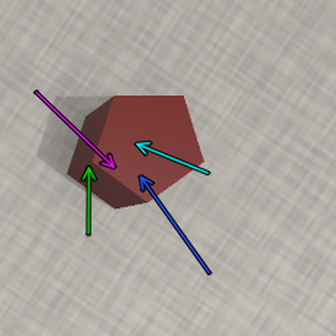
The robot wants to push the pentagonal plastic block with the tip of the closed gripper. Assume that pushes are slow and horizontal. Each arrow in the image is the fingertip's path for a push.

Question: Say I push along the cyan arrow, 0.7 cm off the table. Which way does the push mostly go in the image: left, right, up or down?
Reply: left

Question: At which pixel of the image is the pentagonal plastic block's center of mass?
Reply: (130, 151)

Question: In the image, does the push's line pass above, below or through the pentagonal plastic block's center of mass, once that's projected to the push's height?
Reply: Above it

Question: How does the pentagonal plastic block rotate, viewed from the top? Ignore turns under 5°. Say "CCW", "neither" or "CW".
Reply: CCW
